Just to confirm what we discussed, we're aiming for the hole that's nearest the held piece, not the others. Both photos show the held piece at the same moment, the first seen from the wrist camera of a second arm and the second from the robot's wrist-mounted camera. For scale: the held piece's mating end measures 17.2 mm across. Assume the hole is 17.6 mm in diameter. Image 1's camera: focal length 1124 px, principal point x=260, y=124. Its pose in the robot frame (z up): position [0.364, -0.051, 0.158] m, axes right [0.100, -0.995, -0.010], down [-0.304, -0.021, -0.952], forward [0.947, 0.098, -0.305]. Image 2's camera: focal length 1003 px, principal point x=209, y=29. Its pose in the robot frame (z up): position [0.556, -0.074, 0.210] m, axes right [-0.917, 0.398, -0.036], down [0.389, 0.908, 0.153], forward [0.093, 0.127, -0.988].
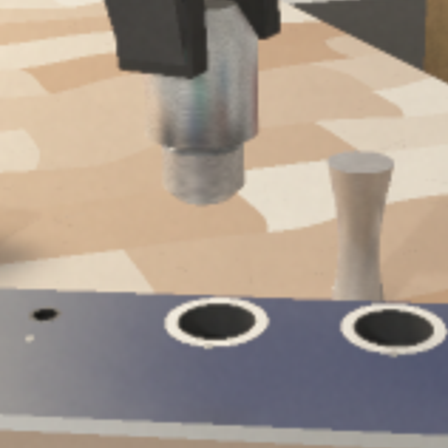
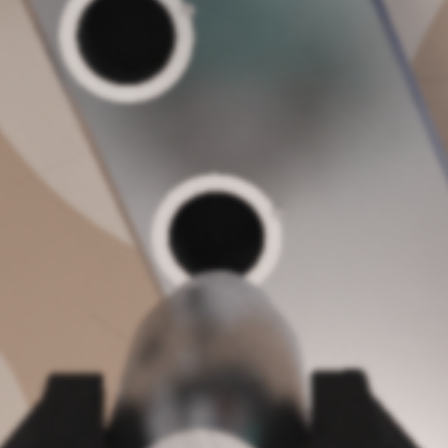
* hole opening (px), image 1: x=216, y=321
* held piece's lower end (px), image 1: x=204, y=195
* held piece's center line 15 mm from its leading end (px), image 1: x=202, y=127
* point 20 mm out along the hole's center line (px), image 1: x=214, y=238
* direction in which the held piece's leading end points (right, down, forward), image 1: [0.02, 0.96, 0.28]
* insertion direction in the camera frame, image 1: [0.01, 0.95, 0.30]
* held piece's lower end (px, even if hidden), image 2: x=220, y=320
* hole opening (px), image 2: x=216, y=237
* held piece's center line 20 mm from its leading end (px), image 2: x=213, y=392
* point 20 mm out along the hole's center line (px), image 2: x=213, y=283
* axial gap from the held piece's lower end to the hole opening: 30 mm
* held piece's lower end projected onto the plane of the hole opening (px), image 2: x=224, y=245
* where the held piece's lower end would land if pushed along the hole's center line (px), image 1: x=208, y=322
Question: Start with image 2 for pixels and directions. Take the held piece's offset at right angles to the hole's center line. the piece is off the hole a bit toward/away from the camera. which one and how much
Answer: away, 1 mm
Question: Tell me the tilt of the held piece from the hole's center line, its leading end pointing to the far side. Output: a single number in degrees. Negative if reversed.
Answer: -1
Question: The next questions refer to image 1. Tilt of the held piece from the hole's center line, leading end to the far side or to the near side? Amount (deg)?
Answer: 1 deg to the near side
